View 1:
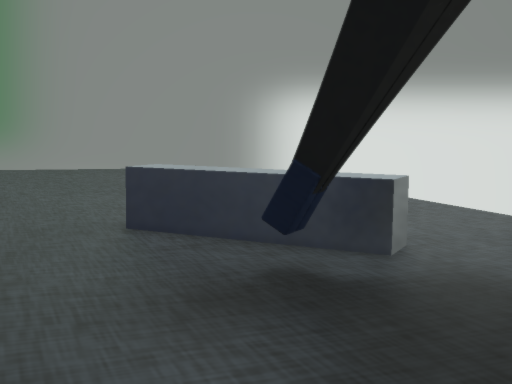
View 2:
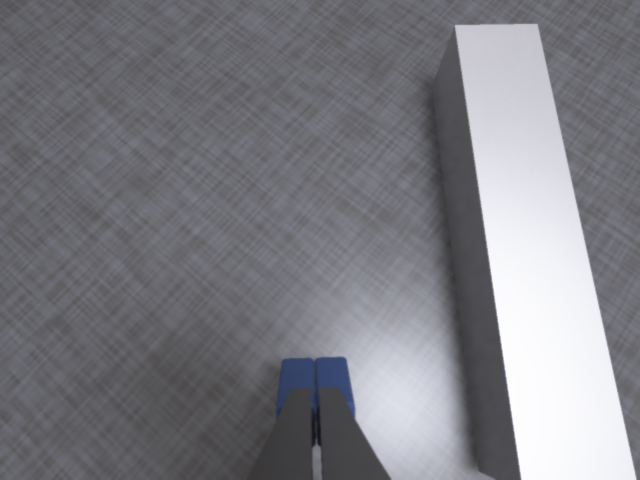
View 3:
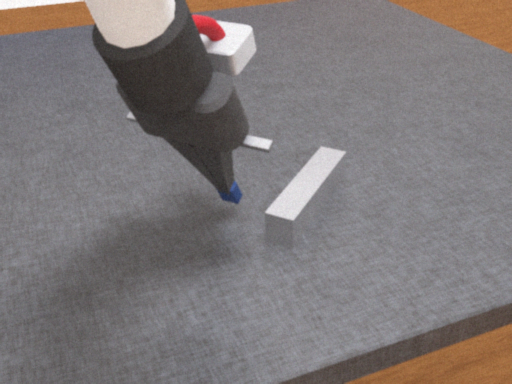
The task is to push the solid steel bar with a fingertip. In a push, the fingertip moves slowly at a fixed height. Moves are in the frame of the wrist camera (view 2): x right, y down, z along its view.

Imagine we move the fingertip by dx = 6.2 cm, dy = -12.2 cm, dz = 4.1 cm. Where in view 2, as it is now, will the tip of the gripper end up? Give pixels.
[482, 12]

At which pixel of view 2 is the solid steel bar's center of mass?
[509, 237]

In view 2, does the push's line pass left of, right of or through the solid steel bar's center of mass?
Left of it

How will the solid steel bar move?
It slides, and turns clockwise by about 15° (seen from above).

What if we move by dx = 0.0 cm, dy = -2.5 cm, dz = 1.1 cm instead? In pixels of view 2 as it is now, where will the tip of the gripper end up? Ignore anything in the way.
[315, 282]

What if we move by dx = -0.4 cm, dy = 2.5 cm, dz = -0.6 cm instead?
[297, 476]
